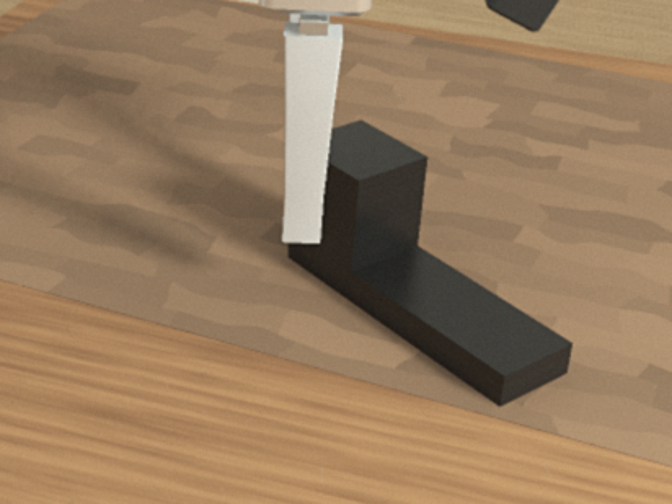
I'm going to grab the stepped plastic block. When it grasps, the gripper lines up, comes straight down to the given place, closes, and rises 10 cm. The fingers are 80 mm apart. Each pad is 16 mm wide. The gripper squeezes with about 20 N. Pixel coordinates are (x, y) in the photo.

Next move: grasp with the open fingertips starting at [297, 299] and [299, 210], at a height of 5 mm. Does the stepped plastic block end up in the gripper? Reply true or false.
false
